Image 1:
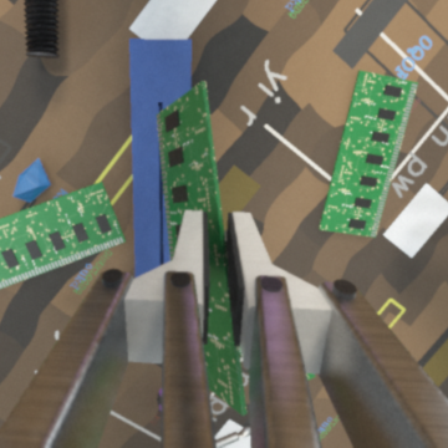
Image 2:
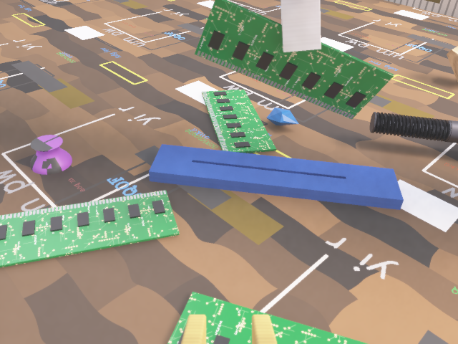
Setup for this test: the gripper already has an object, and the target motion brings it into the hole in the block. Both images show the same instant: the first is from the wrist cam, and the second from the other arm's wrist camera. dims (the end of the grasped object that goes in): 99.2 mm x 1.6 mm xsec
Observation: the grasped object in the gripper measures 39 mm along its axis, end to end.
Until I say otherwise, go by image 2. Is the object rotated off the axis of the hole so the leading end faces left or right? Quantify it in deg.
left, 20 degrees
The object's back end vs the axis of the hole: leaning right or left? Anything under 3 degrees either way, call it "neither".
right
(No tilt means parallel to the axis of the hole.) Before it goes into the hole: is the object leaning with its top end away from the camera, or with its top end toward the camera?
toward
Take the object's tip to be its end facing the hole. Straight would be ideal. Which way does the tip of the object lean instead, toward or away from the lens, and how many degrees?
Away from the lens, 21°
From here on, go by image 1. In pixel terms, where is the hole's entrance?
(161, 191)
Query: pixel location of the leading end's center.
(169, 232)
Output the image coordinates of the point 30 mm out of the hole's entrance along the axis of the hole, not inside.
(166, 208)
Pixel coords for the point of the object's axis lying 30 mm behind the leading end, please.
(207, 234)
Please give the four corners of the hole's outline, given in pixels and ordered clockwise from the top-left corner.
(158, 105), (162, 105), (164, 269), (160, 270)
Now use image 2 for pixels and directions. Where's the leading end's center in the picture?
(275, 87)
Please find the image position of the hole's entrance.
(267, 169)
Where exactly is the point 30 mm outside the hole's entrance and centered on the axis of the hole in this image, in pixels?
(272, 128)
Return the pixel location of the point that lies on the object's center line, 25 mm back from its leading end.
(296, 56)
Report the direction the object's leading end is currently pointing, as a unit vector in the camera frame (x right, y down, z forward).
[-0.33, 0.48, 0.81]
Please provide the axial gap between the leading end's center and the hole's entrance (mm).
56.6 mm
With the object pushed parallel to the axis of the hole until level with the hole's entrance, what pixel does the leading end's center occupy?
(266, 167)
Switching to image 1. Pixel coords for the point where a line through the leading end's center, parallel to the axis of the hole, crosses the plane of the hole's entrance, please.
(159, 193)
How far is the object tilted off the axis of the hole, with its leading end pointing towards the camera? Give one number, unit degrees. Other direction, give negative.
-16
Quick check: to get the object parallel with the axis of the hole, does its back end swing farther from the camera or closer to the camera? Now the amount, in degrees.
farther, 16 degrees
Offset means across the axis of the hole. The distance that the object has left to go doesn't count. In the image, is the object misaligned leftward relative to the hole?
Yes
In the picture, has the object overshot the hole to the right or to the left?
It has overshot to the left.
